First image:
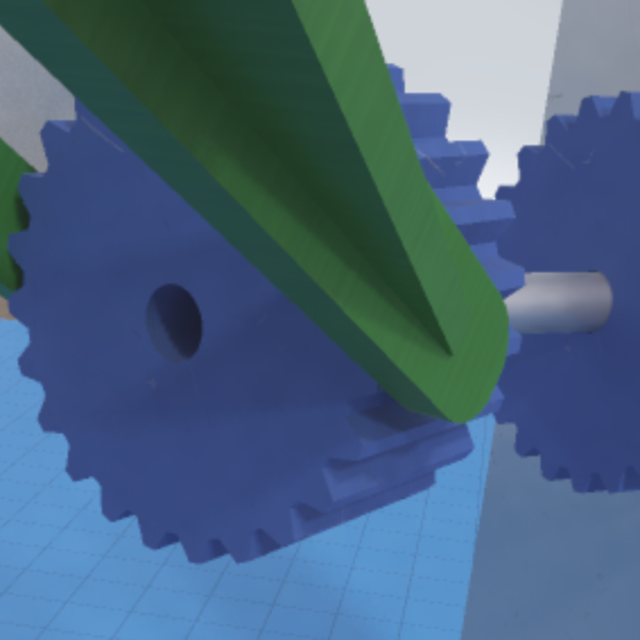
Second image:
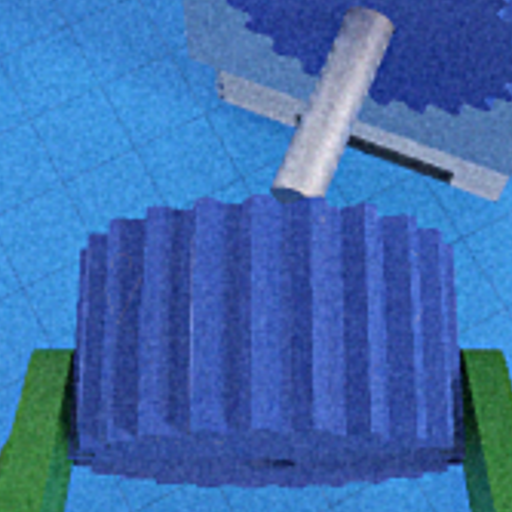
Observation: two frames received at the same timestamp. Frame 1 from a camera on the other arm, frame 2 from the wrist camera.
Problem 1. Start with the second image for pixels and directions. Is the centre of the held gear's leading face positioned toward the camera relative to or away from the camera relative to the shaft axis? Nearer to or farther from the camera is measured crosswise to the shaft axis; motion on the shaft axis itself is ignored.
toward

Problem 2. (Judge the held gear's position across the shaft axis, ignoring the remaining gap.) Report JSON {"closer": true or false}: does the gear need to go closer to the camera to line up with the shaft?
{"closer": false}

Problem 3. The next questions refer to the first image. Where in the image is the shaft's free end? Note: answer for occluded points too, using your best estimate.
(400, 307)

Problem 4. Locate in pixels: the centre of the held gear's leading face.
(330, 294)

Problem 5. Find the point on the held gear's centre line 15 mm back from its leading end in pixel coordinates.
(218, 315)

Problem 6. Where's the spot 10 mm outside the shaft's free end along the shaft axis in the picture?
(306, 310)

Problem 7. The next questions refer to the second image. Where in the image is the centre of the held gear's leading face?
(267, 260)

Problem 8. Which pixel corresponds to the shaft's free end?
(294, 199)

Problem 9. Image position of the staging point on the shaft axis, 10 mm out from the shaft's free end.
(258, 284)

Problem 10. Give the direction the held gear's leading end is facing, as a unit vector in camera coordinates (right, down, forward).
[0.00, -0.93, 0.37]

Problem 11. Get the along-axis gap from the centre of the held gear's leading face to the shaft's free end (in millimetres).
8

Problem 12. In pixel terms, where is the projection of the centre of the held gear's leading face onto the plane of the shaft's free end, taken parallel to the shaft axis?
(294, 195)

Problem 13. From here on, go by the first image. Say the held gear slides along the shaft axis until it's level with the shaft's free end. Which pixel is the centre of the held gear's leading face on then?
(402, 292)
